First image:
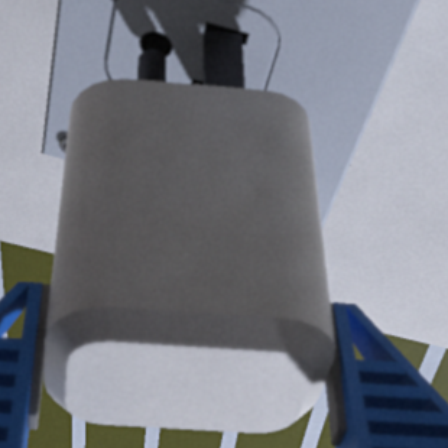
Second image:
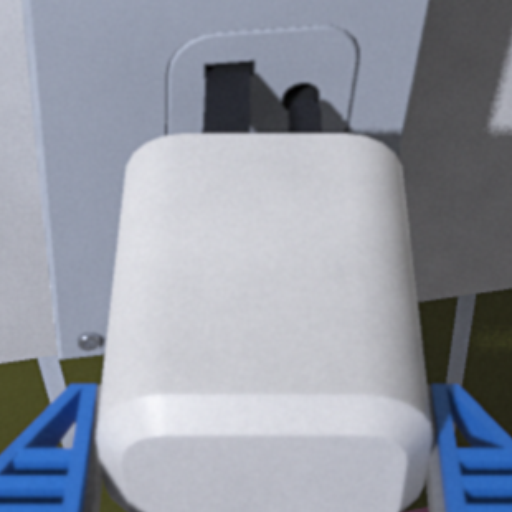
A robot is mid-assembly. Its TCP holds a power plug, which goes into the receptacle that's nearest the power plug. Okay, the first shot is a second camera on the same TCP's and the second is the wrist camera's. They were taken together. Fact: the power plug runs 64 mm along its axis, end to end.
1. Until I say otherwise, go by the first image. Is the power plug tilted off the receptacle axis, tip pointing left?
Yes
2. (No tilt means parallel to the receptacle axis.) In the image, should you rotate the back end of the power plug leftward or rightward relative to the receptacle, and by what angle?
Leftward, 11.5°
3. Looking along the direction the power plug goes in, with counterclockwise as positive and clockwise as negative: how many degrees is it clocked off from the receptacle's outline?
3.9°
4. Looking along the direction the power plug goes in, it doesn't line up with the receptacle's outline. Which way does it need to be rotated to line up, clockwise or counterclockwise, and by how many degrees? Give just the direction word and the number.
clockwise 3.9
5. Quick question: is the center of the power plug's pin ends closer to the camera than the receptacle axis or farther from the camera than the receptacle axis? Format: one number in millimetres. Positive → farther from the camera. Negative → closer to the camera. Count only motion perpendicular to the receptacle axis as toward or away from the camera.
0.0
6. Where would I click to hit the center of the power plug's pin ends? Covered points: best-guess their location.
(187, 61)
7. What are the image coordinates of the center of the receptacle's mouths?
(189, 54)
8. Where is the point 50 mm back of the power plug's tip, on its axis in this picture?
(187, 303)
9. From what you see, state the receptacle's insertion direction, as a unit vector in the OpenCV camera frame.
[0.20, -0.70, 0.68]
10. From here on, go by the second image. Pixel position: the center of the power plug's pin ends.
(264, 108)
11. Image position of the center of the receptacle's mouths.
(261, 101)
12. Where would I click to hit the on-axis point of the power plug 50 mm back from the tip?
(264, 385)
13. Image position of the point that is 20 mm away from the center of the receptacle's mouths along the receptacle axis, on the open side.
(290, 195)
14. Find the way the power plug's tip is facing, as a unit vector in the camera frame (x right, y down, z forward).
[0.00, -0.74, 0.67]
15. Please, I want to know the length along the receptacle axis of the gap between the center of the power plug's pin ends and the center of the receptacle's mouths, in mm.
1.8 mm
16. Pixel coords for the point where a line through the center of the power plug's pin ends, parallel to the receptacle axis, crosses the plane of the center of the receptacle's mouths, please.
(261, 100)
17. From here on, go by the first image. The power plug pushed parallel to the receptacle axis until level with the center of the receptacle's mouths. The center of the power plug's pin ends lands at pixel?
(189, 54)
